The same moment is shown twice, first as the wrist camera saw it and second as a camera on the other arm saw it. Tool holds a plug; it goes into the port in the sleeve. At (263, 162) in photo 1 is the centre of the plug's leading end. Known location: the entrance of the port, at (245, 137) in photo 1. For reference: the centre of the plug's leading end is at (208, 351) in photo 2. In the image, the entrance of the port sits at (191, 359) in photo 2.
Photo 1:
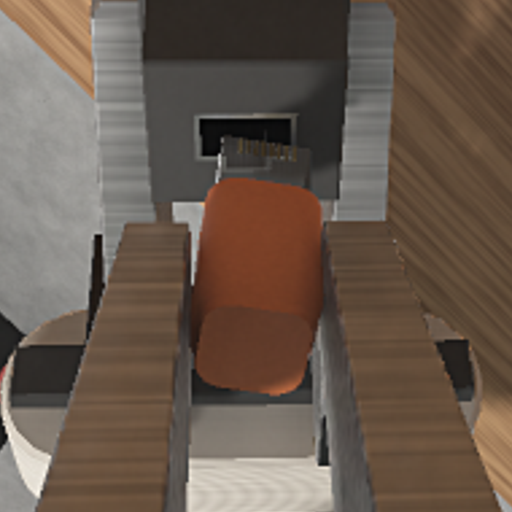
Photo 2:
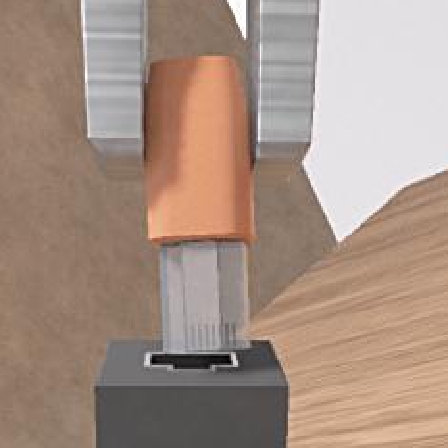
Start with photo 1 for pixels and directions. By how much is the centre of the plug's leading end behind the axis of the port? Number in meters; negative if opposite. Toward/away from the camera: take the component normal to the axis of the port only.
0.003
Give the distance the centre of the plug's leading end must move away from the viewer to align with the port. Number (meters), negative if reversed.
-0.003
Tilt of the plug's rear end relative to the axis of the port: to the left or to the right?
Left
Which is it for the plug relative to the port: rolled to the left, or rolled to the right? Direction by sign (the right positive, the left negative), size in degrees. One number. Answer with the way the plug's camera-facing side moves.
9
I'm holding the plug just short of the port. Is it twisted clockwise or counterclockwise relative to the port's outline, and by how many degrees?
Clockwise, 9 degrees.
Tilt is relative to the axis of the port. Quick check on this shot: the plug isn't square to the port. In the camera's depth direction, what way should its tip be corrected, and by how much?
Toward the camera, 14°
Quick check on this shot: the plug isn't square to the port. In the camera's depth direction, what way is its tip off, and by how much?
Away from the camera, 14°
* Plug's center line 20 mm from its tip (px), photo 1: (258, 249)
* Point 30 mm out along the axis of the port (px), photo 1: (247, 316)
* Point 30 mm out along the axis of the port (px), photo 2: (191, 144)
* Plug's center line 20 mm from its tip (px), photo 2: (201, 208)
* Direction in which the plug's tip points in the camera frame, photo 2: [0.04, 1.00, 0.08]
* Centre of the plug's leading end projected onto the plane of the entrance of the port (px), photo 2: (207, 364)
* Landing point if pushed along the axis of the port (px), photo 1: (263, 152)
